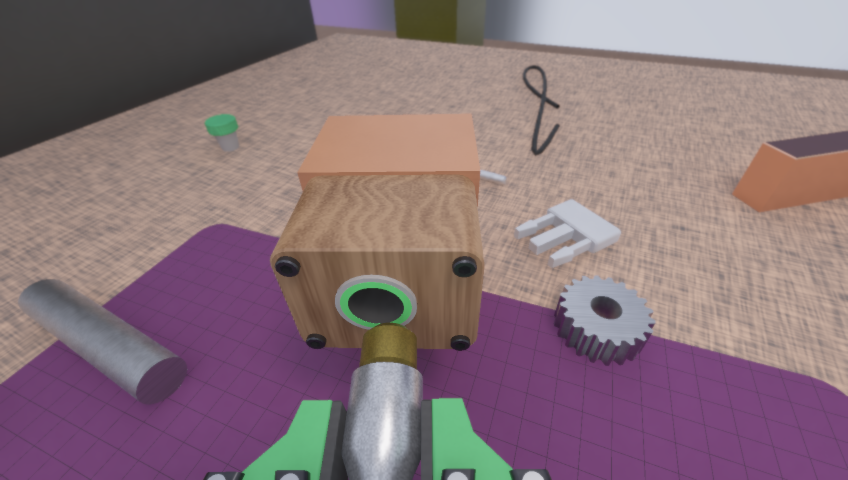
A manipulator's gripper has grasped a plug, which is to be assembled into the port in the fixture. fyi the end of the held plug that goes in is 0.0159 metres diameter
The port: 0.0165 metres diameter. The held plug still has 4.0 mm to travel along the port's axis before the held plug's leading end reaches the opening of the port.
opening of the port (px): (376, 306)
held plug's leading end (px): (390, 332)
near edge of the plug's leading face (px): (392, 322)
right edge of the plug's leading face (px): (409, 334)
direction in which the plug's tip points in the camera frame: [0.00, -0.72, 0.70]
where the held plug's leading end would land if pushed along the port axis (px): (391, 321)
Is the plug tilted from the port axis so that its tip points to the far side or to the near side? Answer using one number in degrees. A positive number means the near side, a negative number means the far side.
+5
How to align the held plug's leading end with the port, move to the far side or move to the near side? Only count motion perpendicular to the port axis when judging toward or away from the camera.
near side
